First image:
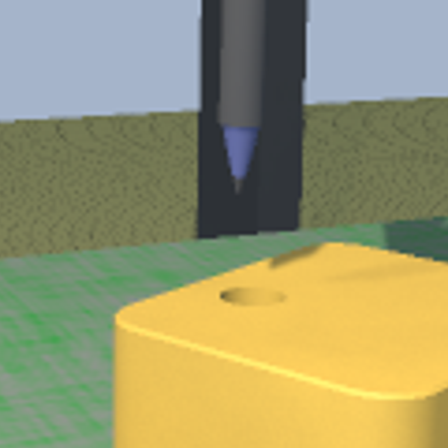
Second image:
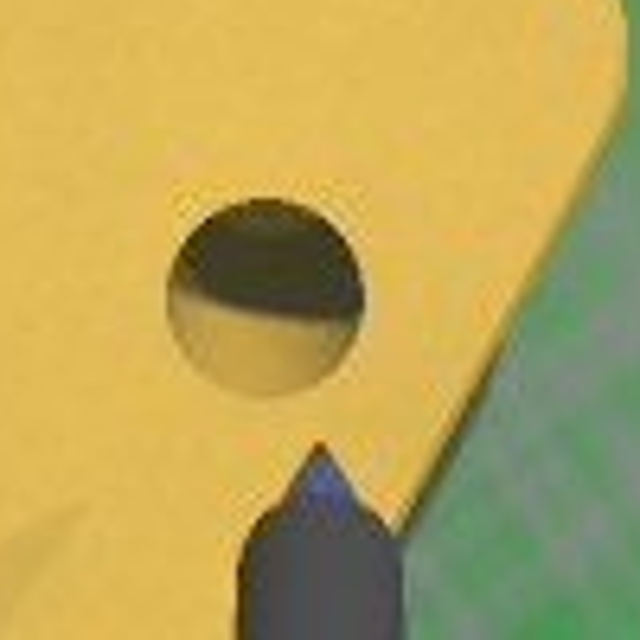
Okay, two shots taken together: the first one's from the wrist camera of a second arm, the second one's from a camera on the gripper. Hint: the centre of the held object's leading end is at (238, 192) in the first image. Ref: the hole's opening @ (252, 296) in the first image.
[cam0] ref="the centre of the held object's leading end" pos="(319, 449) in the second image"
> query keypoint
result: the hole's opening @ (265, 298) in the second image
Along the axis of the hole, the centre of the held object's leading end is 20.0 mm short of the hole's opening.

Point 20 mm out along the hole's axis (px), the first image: (255, 194)
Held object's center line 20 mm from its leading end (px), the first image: (242, 88)
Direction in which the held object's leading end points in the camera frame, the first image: [-0.03, 0.99, 0.13]
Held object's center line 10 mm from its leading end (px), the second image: (319, 541)
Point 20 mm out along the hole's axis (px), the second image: (260, 439)
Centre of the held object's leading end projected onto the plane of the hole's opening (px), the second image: (317, 307)
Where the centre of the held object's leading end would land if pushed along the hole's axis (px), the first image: (236, 294)
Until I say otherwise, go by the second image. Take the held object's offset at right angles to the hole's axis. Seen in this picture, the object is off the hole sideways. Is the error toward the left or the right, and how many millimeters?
Toward the right, 3.3 mm
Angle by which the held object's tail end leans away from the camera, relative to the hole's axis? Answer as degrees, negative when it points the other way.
2
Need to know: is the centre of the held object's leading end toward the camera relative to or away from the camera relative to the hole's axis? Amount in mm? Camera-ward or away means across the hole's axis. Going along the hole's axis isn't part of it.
0.6 mm away
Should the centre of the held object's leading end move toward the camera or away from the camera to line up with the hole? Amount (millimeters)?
0.6 mm toward
